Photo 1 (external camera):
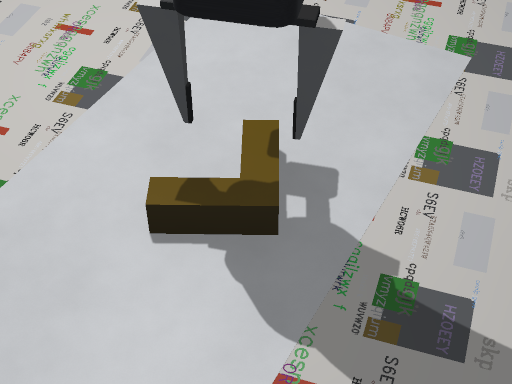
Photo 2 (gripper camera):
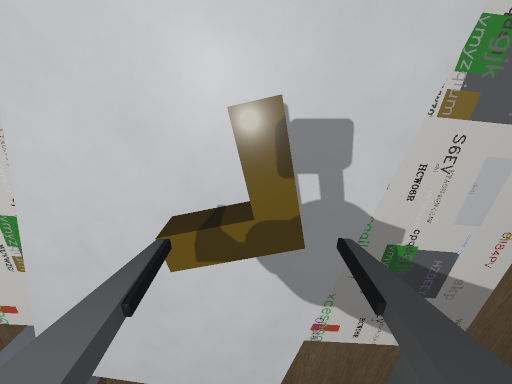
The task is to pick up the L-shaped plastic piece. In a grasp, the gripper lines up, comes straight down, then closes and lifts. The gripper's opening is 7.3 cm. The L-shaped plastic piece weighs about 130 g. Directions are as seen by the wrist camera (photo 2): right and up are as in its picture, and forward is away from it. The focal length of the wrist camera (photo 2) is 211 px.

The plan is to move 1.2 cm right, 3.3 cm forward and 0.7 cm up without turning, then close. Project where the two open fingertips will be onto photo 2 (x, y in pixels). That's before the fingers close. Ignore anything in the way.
(213, 217) and (335, 217)

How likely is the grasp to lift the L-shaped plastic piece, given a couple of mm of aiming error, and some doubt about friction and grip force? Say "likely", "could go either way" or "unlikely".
unlikely
